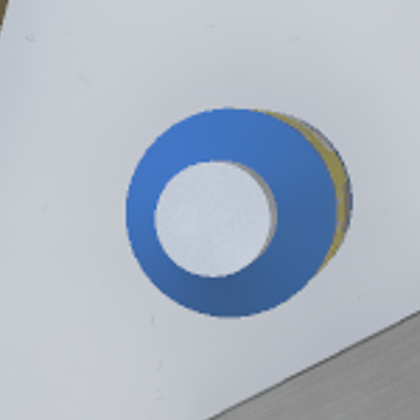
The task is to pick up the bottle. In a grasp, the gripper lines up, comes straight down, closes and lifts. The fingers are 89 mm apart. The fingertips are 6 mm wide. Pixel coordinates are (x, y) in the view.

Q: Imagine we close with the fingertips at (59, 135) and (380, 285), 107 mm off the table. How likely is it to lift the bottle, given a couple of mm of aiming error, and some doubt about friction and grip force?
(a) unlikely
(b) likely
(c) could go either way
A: b
